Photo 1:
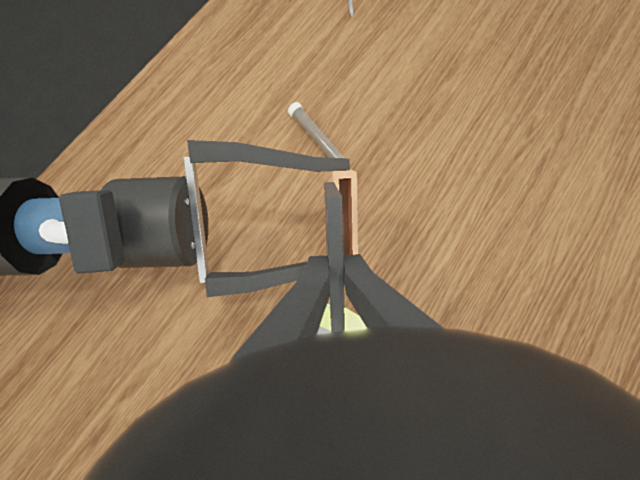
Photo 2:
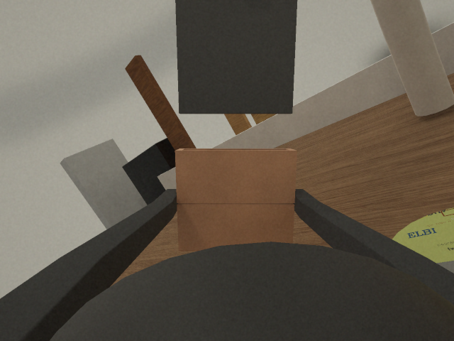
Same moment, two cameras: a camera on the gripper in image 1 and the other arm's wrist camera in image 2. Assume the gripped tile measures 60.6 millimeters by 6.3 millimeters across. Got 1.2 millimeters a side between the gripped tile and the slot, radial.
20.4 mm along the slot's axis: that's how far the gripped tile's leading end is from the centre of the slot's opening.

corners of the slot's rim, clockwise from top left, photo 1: [338, 178], [351, 177], [353, 267], [341, 267]
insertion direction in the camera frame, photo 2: [0.00, 0.99, 0.17]
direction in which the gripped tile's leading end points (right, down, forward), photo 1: [0.00, -0.24, 0.97]
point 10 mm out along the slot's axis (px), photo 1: [347, 227]
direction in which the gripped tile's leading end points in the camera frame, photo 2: [0.00, 0.99, 0.17]
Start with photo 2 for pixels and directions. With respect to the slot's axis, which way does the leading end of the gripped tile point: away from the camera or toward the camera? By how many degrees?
0 degrees
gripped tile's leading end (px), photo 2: [235, 113]
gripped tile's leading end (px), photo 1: [330, 230]
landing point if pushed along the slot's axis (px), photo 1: [329, 224]
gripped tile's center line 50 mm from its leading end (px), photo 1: [333, 251]
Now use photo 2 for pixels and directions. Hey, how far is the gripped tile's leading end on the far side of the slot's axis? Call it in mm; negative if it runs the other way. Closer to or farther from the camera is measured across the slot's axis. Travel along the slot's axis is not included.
-11
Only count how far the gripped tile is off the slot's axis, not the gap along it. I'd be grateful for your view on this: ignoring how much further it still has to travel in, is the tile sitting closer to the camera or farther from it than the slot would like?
closer
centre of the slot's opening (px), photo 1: [346, 224]
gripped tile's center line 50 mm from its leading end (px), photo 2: [236, 13]
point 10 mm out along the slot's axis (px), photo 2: [235, 132]
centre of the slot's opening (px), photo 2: [235, 149]
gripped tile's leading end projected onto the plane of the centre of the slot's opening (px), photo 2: [235, 151]
